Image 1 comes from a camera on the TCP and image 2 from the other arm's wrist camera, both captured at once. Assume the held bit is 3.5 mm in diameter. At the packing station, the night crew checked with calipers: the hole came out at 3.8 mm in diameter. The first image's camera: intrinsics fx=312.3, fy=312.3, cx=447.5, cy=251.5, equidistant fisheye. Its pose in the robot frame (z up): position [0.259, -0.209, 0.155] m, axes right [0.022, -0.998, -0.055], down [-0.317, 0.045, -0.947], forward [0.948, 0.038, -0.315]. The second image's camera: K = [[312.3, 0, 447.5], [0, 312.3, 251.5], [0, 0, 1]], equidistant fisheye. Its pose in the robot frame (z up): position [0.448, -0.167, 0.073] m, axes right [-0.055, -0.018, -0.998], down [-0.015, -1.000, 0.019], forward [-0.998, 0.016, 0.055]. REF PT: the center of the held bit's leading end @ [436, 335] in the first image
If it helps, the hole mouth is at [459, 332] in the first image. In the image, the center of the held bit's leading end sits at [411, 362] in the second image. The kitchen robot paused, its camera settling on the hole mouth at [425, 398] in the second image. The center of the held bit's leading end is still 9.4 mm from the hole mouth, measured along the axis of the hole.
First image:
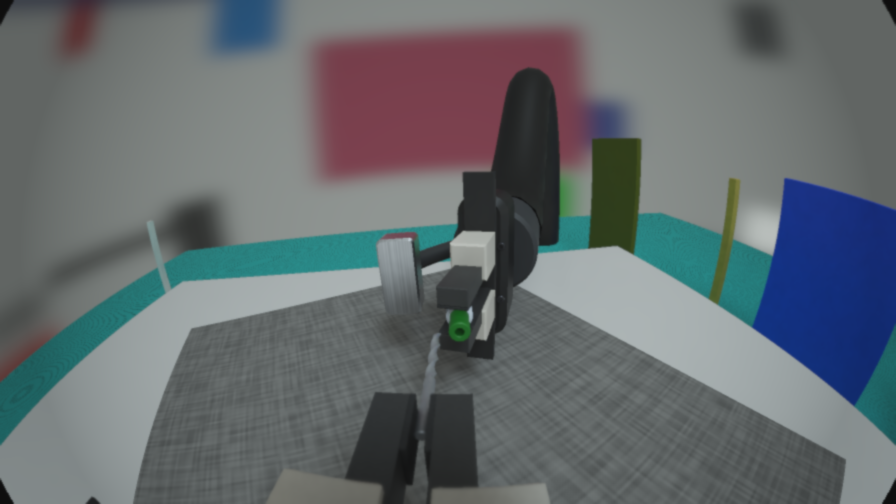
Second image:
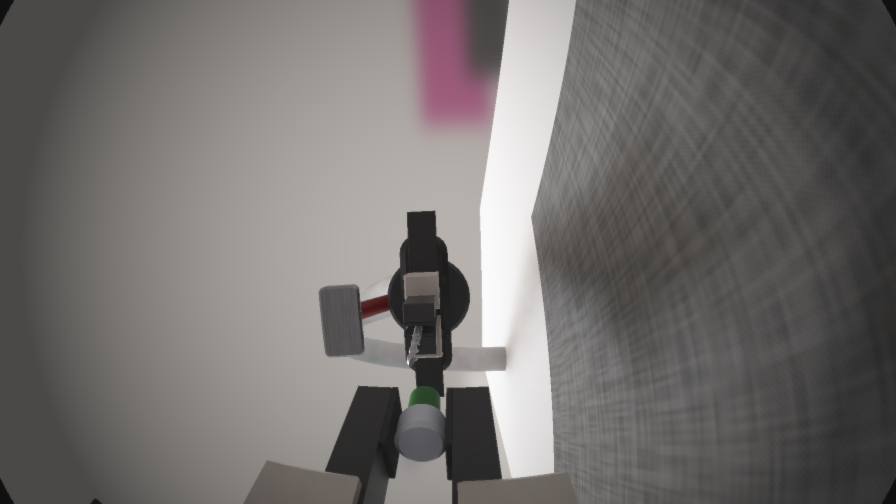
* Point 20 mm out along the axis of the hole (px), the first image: [460, 359]
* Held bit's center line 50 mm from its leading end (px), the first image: [421, 433]
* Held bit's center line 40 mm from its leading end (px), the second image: [418, 331]
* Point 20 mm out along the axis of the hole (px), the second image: [427, 374]
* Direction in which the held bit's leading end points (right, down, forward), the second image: [0.04, -0.01, -1.00]
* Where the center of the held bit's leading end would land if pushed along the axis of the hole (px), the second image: [408, 372]
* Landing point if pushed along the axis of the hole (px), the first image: [438, 323]

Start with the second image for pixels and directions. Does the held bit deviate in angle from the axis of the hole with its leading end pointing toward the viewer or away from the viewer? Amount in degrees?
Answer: 0 degrees

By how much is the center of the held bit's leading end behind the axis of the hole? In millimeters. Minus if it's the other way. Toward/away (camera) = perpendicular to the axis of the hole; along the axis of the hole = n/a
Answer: -7.3

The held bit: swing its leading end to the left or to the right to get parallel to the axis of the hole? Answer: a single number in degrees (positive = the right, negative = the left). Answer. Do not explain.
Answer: -1

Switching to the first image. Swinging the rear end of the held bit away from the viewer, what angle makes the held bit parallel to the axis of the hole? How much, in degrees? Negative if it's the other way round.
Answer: +1

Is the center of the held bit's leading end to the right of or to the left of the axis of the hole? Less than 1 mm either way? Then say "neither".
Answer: Left

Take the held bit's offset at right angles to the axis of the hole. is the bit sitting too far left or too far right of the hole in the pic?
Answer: too far left
